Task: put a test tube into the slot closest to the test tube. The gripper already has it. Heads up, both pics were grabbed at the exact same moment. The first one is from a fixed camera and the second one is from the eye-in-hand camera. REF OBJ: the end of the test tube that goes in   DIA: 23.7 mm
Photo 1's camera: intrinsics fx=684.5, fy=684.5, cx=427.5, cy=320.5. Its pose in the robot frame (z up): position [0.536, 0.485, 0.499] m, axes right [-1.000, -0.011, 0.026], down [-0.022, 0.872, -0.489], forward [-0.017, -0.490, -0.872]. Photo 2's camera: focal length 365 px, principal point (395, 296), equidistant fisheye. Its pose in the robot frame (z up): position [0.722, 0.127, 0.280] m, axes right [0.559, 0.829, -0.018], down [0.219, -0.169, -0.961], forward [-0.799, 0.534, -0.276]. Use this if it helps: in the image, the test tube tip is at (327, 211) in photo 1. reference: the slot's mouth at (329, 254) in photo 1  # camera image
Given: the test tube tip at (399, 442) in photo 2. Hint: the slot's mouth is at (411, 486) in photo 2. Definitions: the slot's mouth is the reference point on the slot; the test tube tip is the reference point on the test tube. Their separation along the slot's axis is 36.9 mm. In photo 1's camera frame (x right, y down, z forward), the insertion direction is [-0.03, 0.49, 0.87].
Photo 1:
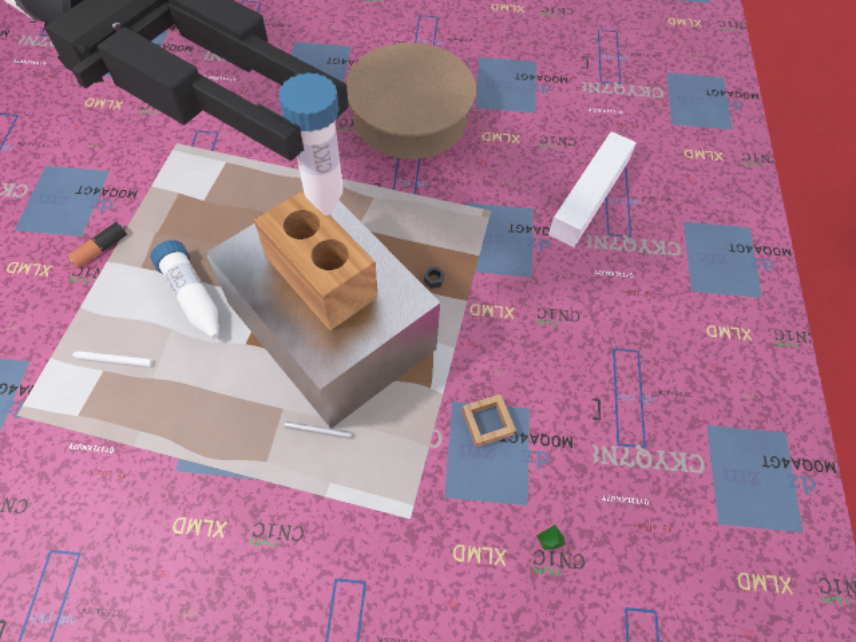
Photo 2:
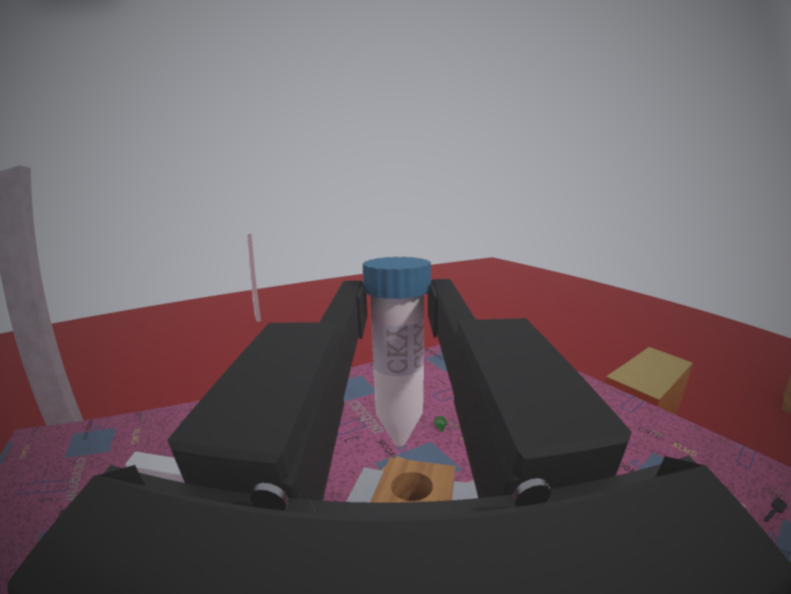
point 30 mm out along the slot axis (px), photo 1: (325, 227)
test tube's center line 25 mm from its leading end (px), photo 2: (399, 404)
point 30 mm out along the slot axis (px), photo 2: (412, 448)
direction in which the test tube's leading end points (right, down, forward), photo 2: [0.02, 0.96, 0.28]
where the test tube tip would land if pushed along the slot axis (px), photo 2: (400, 489)
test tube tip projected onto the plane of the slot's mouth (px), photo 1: (332, 245)

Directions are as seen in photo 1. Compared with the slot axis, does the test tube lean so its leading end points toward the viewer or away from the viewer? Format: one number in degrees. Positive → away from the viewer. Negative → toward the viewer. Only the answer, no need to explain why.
0

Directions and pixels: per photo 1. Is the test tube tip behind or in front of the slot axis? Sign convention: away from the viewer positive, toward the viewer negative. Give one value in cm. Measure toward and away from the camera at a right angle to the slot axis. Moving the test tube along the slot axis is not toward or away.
+0.7

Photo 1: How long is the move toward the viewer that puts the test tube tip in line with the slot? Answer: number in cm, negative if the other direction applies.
+0.7

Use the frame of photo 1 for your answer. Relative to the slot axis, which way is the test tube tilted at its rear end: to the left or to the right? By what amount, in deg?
0 deg

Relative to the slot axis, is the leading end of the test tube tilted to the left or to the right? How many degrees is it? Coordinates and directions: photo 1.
0 deg
